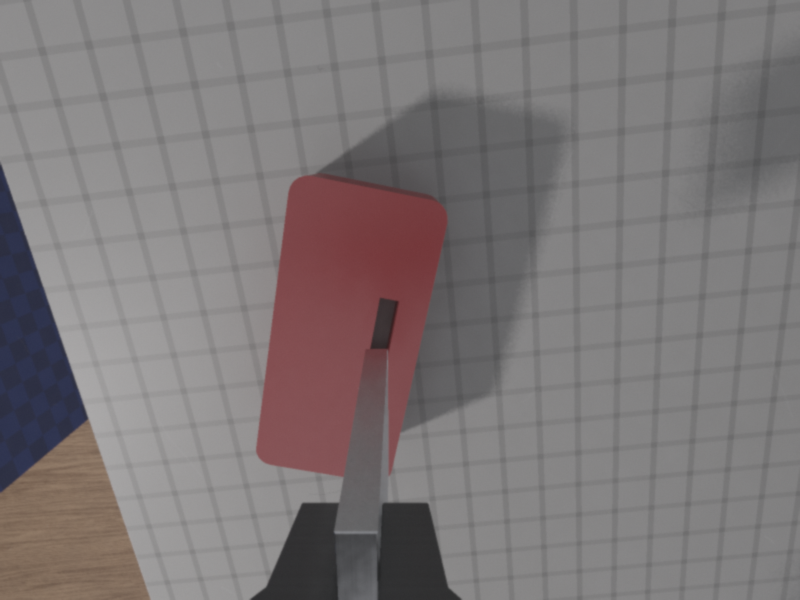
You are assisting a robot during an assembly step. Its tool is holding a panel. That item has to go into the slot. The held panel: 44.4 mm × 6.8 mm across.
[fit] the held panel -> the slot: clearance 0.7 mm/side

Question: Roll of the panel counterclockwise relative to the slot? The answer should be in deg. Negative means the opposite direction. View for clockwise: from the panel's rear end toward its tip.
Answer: 11
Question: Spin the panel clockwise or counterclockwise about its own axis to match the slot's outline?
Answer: Clockwise
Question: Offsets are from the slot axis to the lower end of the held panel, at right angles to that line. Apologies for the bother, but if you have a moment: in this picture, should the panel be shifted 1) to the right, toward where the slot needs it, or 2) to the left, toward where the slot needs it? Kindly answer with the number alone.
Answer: 2
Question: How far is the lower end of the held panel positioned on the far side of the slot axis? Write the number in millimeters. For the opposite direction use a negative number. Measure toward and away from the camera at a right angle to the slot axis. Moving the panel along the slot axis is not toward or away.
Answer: 0.5
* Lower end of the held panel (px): (377, 413)
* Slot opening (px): (379, 350)
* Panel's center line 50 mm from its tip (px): (368, 527)
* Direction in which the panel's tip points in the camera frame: [0.00, -0.29, 0.96]
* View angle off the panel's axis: 30°
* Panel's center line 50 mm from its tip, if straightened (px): (368, 527)
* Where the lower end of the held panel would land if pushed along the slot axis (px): (382, 351)
